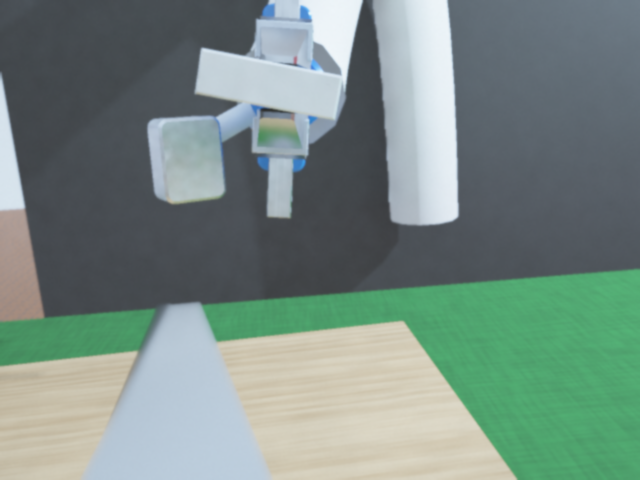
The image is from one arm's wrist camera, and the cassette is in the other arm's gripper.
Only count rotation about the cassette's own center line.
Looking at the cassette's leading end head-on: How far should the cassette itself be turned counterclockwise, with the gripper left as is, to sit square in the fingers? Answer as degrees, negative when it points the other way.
7.4

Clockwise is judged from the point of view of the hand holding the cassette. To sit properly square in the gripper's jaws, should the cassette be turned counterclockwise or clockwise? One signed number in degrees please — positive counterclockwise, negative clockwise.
-7.4
